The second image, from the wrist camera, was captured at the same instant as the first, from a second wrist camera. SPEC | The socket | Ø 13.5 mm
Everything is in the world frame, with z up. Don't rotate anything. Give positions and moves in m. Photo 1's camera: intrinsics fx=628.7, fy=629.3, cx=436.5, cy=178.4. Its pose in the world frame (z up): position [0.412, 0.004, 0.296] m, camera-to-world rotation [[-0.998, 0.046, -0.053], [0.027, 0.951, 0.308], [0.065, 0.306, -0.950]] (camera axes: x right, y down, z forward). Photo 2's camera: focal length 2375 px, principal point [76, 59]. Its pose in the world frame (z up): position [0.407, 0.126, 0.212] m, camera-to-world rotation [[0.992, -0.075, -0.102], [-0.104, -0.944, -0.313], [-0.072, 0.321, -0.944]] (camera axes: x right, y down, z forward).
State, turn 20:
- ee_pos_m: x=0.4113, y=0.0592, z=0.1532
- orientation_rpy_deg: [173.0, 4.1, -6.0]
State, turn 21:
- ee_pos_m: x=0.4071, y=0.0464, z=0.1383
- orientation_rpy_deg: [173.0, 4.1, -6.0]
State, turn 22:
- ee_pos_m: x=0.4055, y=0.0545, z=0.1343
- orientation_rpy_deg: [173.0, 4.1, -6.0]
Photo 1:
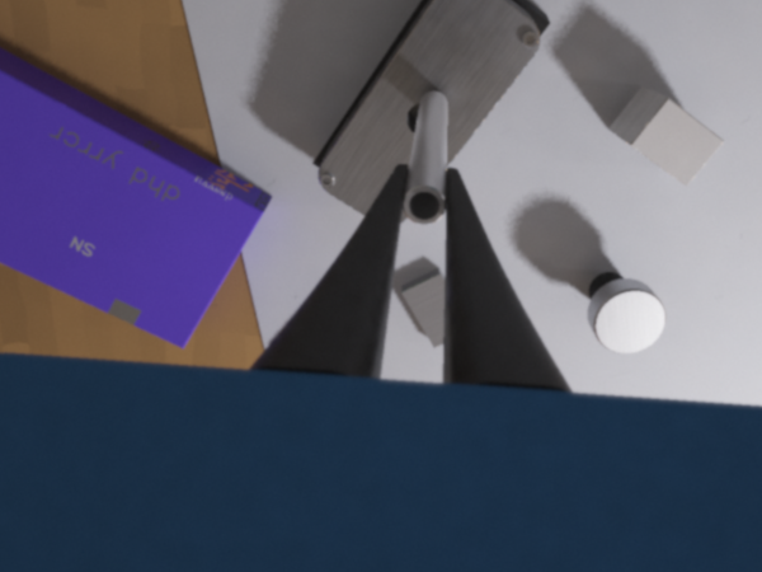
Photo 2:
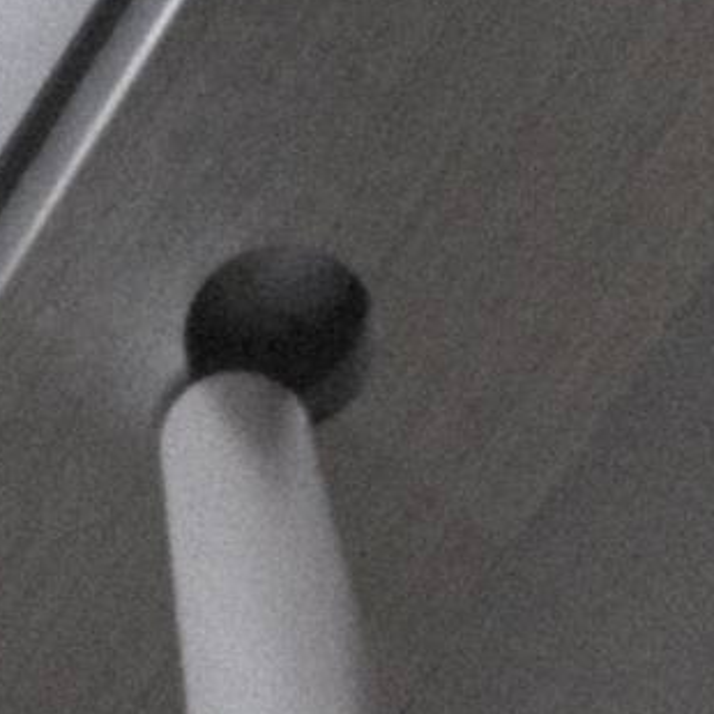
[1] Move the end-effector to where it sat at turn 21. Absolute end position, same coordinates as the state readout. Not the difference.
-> x=0.4071, y=0.0464, z=0.1383
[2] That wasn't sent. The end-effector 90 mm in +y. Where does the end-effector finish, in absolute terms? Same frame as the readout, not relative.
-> x=0.4055, y=0.1445, z=0.1343
